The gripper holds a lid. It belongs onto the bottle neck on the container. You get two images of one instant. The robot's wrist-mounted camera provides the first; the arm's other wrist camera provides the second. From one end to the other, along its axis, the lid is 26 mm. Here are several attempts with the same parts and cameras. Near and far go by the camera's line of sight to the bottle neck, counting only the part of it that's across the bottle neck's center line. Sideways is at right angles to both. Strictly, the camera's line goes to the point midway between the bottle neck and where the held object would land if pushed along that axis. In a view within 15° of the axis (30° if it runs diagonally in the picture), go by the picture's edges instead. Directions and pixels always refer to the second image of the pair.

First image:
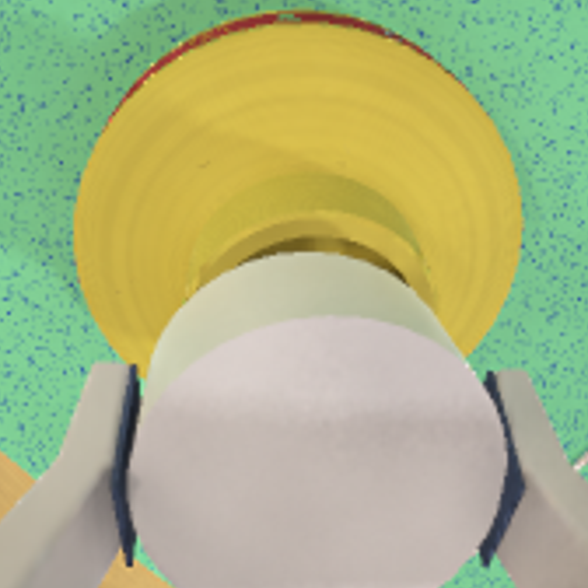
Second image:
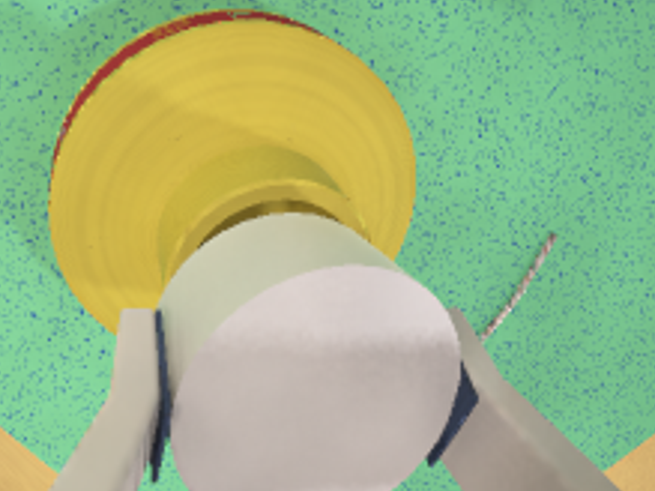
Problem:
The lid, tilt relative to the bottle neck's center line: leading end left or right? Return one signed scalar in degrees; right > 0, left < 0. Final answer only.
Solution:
-6

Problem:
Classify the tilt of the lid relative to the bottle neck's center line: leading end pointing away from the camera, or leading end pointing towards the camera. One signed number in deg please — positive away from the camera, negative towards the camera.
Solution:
9

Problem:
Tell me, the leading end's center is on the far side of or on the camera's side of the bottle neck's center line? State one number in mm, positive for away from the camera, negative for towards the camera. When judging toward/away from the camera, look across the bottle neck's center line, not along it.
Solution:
1

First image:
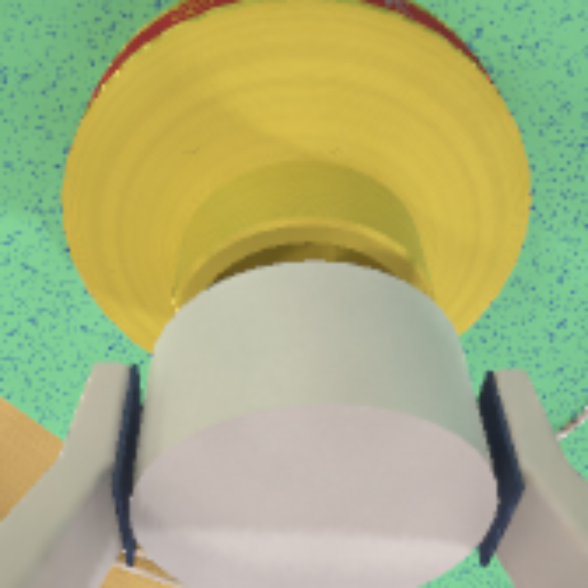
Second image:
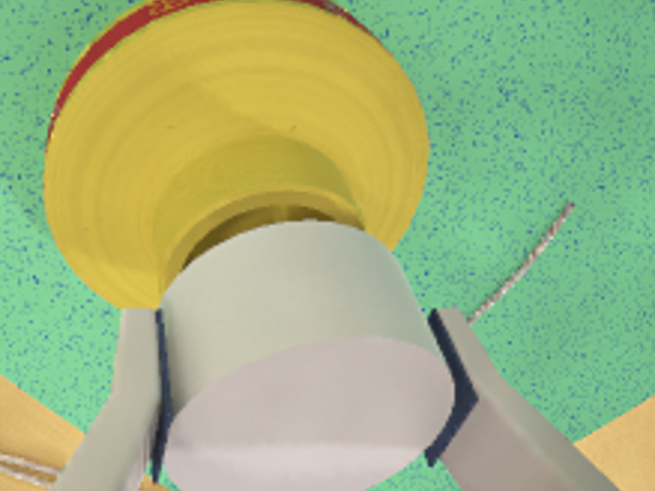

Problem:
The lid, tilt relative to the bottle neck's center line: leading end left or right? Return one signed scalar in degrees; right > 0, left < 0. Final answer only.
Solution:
0

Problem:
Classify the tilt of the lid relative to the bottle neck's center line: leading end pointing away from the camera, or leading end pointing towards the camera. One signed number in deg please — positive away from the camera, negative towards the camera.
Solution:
0

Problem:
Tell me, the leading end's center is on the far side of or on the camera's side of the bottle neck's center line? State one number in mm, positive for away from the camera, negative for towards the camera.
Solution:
0

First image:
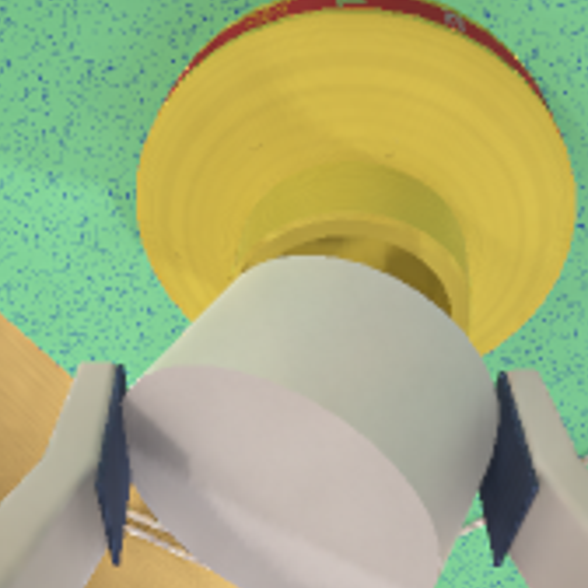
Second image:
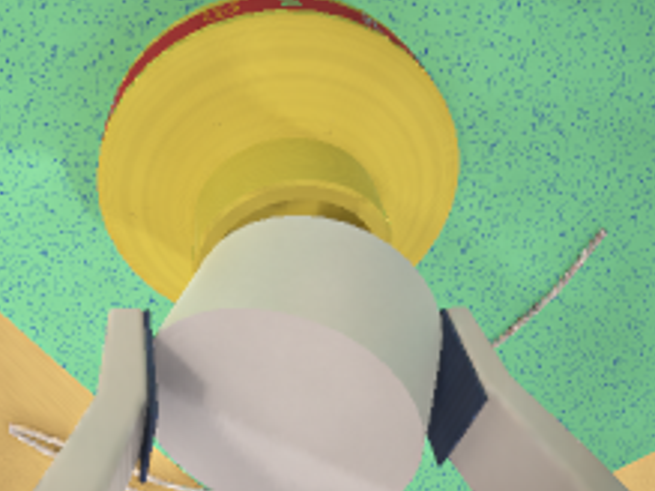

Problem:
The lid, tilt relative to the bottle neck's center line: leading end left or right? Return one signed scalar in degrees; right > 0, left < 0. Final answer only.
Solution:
20

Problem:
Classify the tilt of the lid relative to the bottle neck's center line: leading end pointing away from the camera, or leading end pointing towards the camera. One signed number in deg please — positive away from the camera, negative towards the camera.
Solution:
9

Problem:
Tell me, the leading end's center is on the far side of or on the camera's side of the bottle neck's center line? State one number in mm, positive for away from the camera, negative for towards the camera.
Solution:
-4

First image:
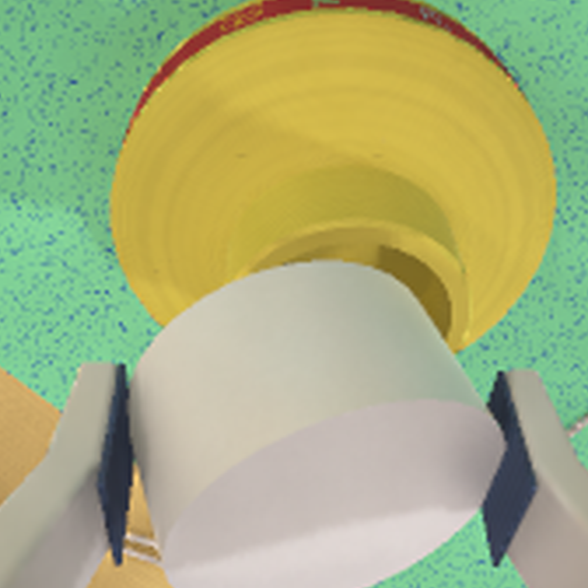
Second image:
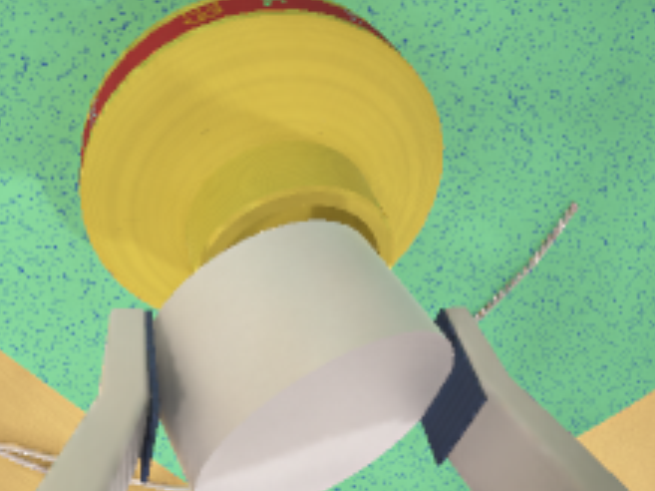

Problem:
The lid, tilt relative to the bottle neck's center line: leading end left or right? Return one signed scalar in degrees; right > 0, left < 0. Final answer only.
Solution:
-15

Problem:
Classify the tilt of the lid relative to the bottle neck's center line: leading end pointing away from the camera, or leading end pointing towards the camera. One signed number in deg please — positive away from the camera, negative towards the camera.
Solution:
-9

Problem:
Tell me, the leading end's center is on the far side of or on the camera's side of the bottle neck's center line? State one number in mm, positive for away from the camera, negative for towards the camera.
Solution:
-9

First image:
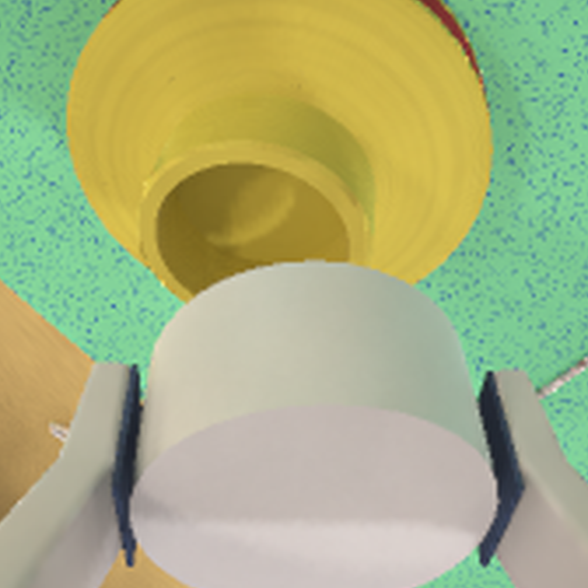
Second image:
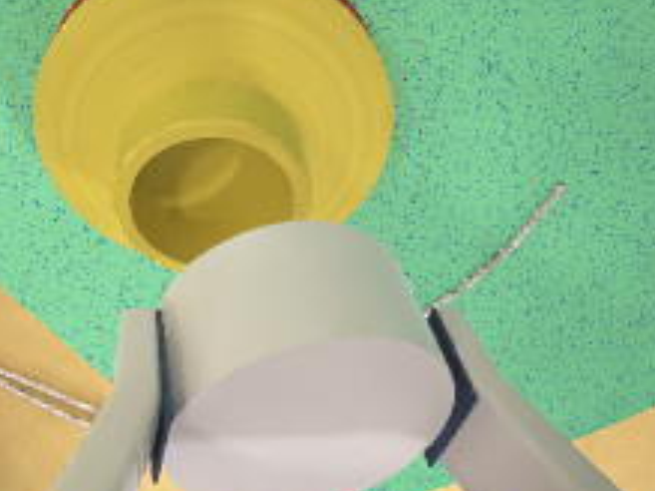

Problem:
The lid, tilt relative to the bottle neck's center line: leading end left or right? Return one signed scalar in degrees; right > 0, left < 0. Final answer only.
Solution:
-9

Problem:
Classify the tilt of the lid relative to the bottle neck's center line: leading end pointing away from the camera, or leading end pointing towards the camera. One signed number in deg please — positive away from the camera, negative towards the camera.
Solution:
2

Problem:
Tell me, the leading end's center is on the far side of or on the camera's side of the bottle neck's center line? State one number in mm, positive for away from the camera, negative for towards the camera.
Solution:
3

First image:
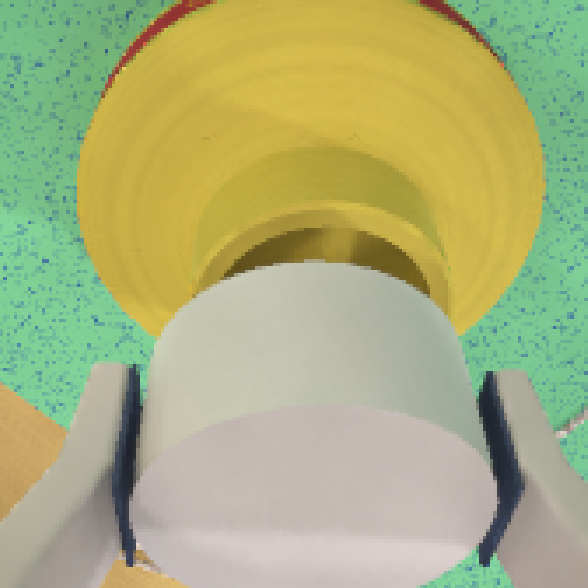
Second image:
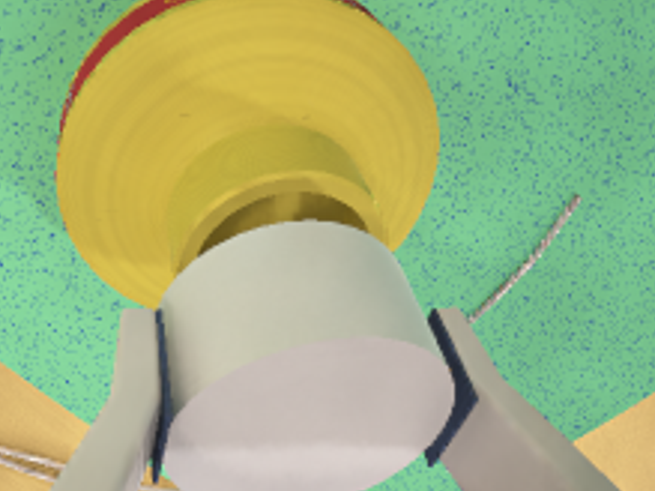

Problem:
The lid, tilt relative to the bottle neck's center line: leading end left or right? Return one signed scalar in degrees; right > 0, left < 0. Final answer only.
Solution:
0

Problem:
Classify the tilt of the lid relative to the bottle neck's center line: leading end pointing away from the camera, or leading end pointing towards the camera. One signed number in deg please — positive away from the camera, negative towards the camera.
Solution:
0

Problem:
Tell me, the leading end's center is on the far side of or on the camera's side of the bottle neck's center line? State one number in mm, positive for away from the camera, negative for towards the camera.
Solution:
1
